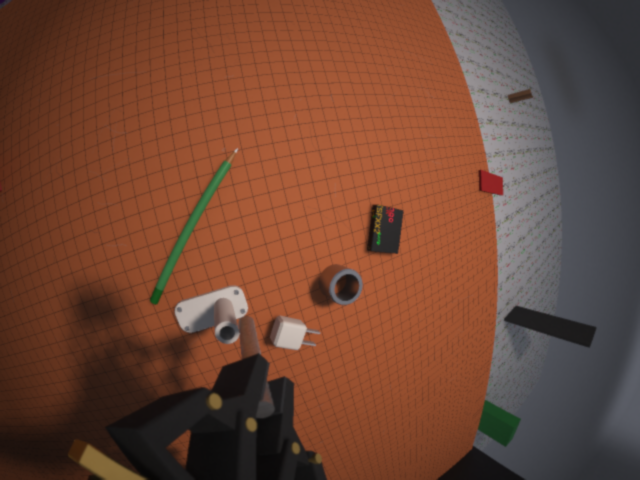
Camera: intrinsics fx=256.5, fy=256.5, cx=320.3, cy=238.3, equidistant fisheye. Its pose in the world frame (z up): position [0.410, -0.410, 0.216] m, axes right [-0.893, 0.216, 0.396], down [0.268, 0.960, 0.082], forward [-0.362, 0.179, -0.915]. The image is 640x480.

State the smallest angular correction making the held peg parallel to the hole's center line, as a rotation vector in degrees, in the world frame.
[4, -5, 0]
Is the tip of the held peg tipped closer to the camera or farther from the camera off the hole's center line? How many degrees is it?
4° closer
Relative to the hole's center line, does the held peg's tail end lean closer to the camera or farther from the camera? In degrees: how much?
4° farther
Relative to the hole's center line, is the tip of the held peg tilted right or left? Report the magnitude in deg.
5° right
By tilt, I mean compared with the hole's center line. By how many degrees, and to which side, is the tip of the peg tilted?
5° to the right
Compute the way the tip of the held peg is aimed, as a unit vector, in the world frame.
[-0.09, -0.07, -0.99]
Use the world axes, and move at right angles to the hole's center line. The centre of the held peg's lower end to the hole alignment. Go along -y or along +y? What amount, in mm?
6.4 mm +y
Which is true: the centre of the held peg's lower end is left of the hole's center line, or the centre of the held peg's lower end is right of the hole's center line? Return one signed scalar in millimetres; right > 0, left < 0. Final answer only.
13.6
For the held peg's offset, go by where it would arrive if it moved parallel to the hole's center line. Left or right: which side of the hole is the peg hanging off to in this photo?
right
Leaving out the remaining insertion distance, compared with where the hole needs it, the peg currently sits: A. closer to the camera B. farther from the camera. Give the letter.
A
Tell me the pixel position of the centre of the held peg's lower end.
(246, 322)
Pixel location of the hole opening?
(227, 333)
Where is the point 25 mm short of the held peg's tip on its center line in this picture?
(249, 344)
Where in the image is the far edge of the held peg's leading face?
(247, 329)
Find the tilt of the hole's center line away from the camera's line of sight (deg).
25
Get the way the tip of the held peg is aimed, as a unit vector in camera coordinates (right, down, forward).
[-0.32, -0.17, 0.93]
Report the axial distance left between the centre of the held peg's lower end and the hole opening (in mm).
8.2
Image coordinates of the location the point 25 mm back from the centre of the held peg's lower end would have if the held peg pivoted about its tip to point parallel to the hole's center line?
(252, 340)
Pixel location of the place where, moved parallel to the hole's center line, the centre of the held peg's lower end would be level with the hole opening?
(244, 317)
